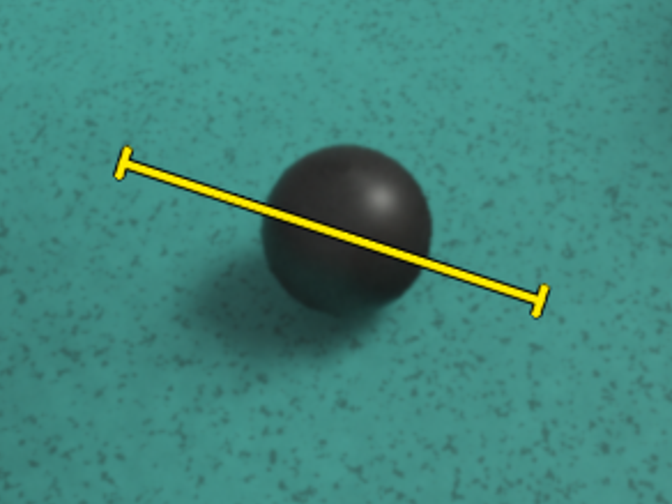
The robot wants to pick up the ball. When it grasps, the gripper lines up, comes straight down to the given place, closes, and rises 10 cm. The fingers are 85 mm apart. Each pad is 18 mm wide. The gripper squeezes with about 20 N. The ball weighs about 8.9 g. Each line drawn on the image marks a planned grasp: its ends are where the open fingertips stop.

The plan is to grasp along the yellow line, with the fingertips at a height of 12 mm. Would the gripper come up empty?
No.
